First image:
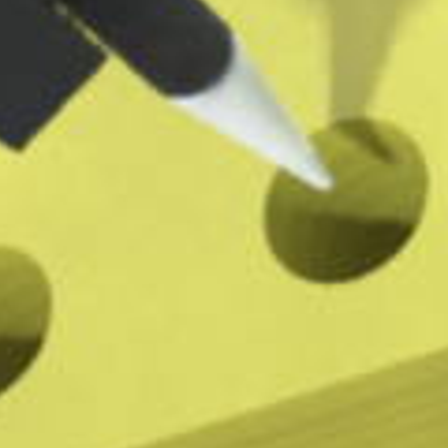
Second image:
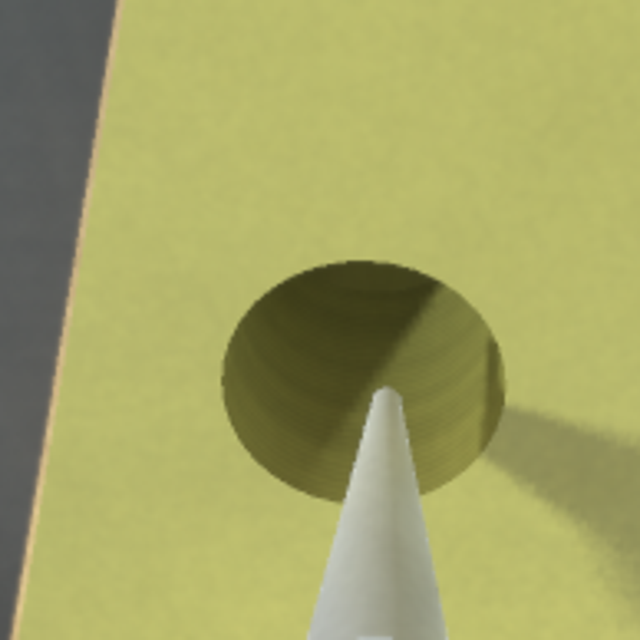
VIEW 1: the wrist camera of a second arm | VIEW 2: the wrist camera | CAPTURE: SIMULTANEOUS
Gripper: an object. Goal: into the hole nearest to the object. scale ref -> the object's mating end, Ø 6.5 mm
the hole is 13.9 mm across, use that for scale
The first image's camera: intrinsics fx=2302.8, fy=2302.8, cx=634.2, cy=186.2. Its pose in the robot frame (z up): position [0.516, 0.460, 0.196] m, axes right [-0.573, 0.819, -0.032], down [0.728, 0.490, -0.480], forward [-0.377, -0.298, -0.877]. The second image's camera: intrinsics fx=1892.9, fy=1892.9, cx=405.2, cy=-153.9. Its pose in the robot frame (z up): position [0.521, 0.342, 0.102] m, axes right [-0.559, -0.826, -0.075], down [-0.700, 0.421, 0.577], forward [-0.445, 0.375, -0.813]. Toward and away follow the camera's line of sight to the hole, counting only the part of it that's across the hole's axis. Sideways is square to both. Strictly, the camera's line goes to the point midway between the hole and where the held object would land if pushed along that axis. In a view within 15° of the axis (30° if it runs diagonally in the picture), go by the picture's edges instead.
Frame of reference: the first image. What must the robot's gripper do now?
It's lined up and straight, so push it straight in.

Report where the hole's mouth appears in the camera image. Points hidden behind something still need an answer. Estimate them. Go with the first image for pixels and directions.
(345, 199)

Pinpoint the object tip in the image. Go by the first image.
(325, 181)

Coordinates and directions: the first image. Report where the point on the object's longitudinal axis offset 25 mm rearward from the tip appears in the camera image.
(158, 26)

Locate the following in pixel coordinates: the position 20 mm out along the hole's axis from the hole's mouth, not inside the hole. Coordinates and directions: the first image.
(219, 83)

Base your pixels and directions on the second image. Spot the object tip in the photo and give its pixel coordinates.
(386, 399)

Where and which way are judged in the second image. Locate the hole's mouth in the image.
(363, 385)

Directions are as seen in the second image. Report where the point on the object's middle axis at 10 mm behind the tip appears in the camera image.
(381, 536)

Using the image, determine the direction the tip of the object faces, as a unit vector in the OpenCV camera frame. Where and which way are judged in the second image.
[0.01, -0.31, 0.95]

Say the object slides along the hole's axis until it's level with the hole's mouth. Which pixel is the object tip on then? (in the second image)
(387, 377)

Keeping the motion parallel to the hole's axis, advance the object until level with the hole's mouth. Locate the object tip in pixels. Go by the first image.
(335, 190)

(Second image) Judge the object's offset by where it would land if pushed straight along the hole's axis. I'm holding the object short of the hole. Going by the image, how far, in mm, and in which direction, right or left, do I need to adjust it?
1.1 mm, left
